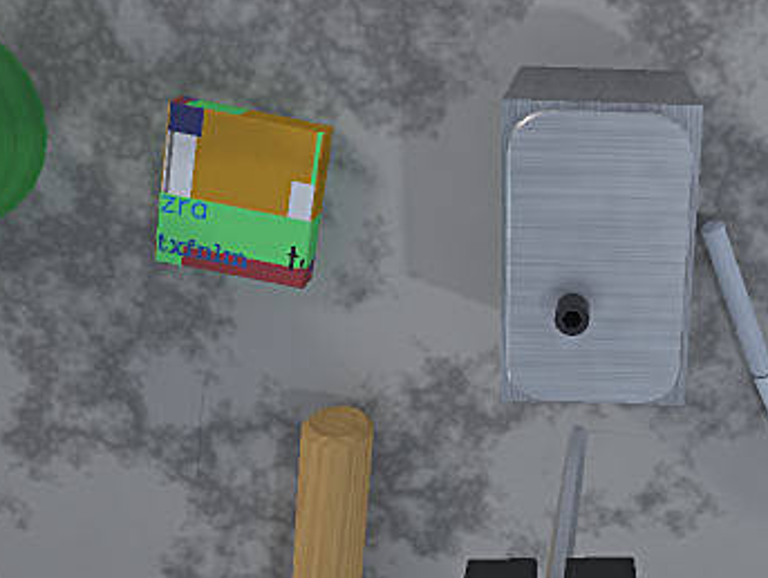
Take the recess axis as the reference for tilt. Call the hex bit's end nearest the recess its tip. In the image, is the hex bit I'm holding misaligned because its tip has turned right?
Yes
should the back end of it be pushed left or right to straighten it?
right
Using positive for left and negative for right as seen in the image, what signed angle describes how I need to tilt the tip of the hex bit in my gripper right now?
2.7°
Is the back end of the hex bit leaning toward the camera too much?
Yes
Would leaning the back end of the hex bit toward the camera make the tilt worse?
Yes
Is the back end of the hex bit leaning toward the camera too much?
Yes
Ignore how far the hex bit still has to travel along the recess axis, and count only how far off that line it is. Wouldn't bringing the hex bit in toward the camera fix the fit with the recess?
Yes
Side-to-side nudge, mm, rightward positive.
-2.7 mm
